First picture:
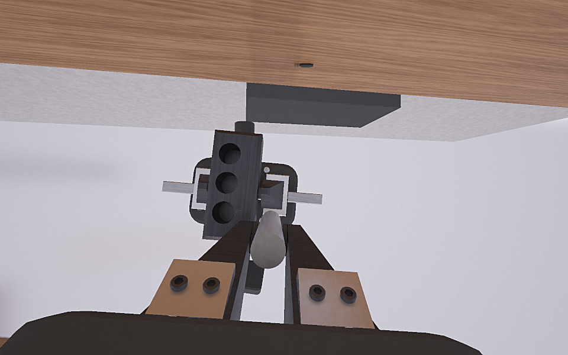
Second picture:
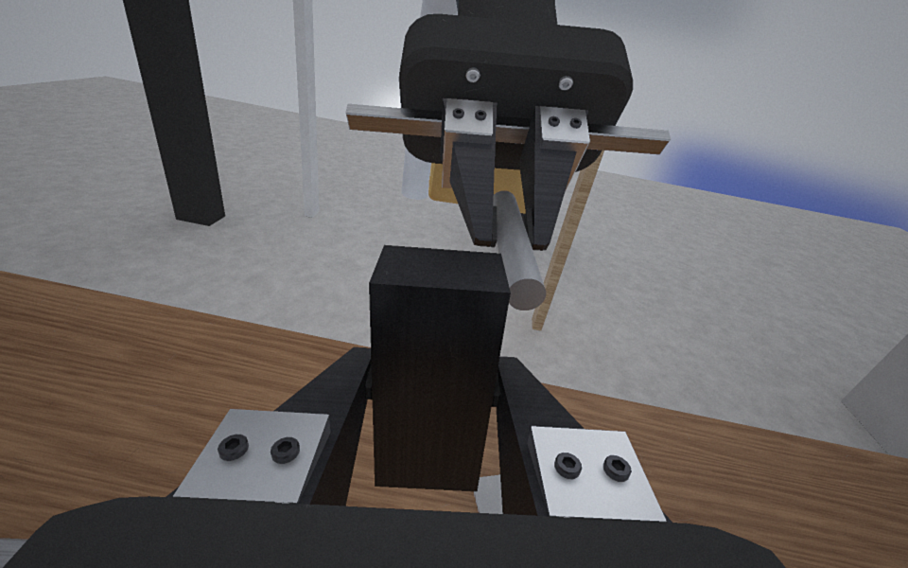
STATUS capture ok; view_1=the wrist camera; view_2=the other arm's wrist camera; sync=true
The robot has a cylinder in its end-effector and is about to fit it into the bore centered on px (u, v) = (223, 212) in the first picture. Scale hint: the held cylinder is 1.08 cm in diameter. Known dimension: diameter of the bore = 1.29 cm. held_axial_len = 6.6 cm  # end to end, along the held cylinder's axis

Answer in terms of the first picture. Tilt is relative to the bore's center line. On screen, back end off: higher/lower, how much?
Lower, 5°
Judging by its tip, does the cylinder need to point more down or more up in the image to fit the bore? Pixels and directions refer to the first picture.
down
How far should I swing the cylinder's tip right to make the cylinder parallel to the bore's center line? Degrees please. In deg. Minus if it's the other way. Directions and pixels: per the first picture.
-1
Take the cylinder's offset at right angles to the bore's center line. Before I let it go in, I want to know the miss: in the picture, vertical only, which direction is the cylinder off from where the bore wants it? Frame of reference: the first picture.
Down
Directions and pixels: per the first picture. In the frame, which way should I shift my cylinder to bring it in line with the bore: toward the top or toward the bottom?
top
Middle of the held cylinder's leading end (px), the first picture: (270, 220)
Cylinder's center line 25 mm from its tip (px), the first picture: (270, 227)
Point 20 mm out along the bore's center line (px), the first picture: (215, 213)
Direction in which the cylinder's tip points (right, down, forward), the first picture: [-0.04, 0.03, 1.00]
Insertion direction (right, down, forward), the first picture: [-0.05, 0.11, 0.99]
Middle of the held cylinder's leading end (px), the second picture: (526, 295)
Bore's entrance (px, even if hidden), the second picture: (425, 299)
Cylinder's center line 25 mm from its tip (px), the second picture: (515, 251)
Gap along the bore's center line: 0.0025 m
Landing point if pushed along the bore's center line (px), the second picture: (527, 299)
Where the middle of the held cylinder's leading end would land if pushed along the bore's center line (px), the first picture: (270, 219)
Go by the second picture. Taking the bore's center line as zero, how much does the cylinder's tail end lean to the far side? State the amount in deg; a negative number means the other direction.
-5
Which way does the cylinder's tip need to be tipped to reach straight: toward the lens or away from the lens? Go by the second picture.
Toward the lens, by 5°.
